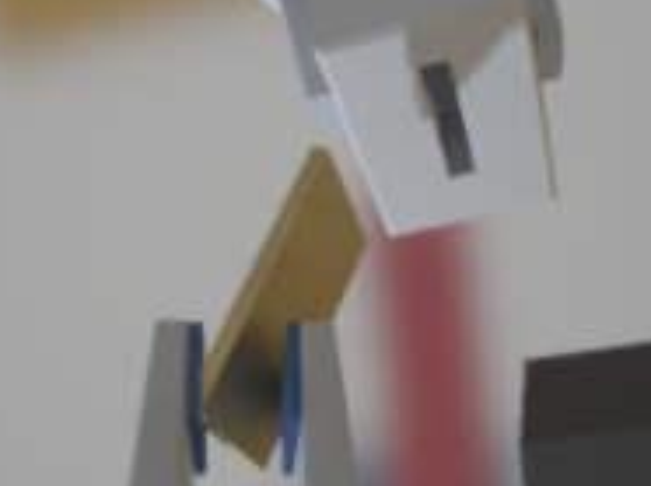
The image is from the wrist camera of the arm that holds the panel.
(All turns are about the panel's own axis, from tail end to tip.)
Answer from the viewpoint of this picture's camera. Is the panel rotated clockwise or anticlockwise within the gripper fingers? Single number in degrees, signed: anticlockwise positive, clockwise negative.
+21.5
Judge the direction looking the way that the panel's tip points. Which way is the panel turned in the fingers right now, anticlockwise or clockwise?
anticlockwise
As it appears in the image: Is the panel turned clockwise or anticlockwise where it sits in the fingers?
anticlockwise
